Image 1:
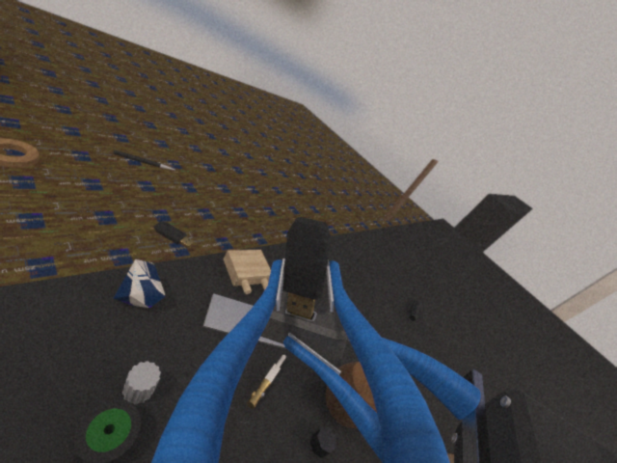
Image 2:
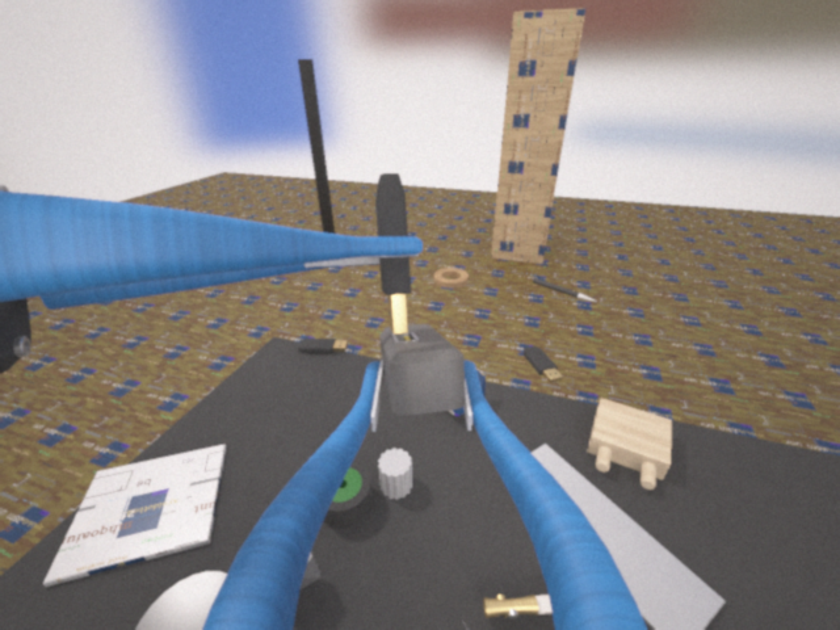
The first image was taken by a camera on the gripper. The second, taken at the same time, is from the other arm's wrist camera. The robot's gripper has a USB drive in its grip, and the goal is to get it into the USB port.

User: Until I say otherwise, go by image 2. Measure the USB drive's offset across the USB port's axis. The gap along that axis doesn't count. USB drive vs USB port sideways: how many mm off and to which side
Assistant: 1.8 mm, left

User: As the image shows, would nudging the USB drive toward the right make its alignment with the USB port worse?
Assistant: No

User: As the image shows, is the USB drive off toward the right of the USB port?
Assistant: No
